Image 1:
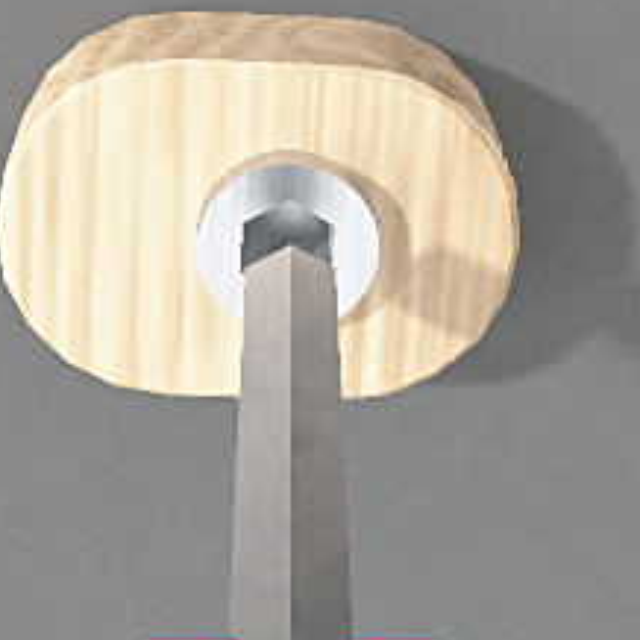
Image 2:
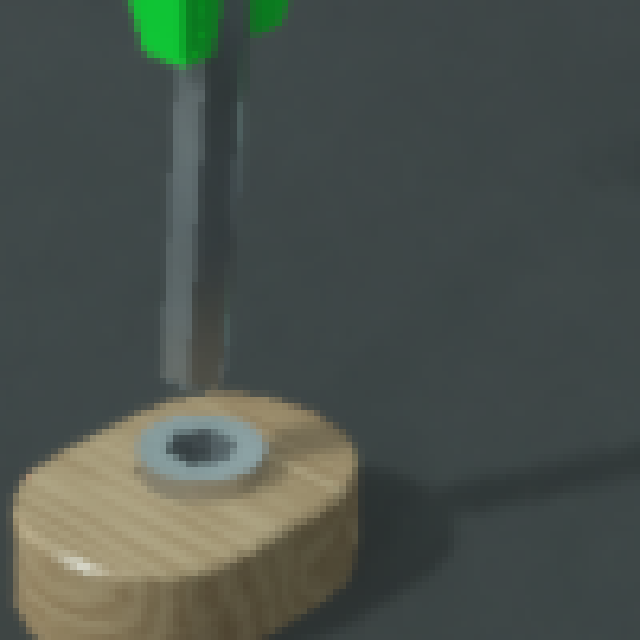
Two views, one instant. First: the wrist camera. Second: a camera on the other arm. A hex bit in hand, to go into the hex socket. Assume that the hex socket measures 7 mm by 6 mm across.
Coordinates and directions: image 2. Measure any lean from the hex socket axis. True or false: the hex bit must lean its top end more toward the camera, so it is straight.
False

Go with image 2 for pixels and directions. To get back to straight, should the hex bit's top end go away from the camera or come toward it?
Away

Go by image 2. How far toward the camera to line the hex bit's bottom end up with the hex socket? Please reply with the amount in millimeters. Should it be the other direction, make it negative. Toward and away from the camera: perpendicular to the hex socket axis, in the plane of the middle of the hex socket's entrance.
0.6

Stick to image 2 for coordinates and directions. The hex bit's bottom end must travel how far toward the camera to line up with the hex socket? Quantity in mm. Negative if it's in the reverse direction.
0.6

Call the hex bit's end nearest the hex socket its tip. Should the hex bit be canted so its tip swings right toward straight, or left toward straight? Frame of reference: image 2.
Right

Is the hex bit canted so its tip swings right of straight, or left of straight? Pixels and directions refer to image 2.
Left

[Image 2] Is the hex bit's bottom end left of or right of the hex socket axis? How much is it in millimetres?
left, 0.6 mm

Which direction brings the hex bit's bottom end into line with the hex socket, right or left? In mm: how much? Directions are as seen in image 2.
right, 0.6 mm

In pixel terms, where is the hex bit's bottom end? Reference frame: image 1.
(290, 287)

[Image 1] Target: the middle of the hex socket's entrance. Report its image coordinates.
(287, 249)

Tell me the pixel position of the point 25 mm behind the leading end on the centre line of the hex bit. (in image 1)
(290, 555)

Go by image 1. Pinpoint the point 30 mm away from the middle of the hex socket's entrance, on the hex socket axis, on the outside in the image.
(297, 511)

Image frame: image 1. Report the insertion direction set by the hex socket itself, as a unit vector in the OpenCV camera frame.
[-0.02, -0.28, 0.96]

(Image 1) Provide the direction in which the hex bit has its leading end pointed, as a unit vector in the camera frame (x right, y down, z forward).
[0.00, -0.34, 0.94]

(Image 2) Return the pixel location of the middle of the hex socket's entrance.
(200, 446)

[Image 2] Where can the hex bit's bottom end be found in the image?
(194, 373)

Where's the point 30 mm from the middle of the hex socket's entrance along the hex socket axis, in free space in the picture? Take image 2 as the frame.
(202, 146)

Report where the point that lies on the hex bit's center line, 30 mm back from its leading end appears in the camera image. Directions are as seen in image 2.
(210, 74)

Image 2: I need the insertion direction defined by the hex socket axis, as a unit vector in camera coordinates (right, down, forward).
[0.02, 0.90, 0.44]

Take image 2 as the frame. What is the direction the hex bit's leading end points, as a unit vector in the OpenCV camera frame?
[-0.02, 0.87, 0.49]

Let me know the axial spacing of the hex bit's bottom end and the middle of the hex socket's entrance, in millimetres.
7.3 mm

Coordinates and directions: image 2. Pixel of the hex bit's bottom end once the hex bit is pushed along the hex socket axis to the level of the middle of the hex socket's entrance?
(194, 443)

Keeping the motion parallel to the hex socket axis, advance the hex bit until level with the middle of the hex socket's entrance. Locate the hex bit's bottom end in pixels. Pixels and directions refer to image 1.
(288, 236)

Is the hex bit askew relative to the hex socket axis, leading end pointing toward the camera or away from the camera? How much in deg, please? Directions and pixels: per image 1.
toward, 4°
